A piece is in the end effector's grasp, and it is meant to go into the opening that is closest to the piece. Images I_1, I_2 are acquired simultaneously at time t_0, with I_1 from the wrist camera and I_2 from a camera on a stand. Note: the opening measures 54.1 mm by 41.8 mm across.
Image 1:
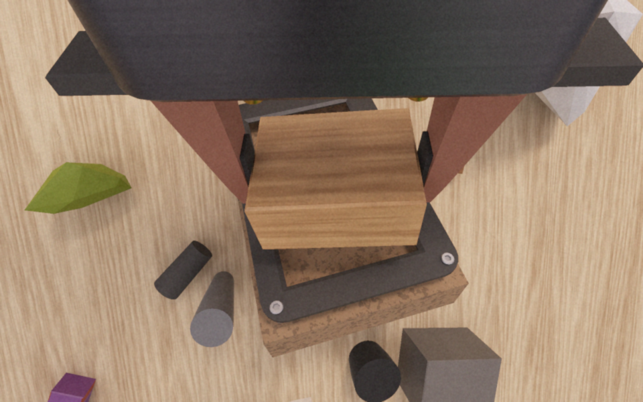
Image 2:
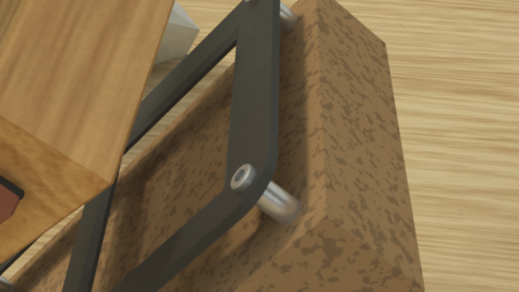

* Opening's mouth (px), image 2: (159, 166)
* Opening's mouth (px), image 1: (338, 223)
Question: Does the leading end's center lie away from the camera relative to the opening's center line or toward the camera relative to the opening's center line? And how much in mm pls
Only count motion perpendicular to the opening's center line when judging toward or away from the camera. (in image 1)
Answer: Toward, 0.1 mm
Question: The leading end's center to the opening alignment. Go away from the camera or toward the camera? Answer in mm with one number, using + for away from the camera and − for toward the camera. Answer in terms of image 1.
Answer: 0.1
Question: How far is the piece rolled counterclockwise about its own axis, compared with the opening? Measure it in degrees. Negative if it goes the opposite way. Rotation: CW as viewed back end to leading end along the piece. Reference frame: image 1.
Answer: -17
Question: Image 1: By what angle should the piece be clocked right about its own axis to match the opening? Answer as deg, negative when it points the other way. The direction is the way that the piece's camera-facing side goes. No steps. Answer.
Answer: 17
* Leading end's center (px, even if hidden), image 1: (337, 200)
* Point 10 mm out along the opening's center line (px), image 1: (338, 209)
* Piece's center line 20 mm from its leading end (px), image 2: (7, 65)
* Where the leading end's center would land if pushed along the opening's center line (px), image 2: (159, 167)
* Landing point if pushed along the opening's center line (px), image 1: (337, 223)
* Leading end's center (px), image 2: (93, 121)
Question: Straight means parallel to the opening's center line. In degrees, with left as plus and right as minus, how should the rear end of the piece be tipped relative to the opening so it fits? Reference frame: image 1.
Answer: -3°
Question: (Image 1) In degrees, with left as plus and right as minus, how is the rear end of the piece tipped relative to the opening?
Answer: +3°
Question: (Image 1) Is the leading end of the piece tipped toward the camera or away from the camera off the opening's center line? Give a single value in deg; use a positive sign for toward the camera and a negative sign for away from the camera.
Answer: 0
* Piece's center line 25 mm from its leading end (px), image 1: (333, 156)
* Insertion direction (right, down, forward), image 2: [0.74, 0.56, 0.37]
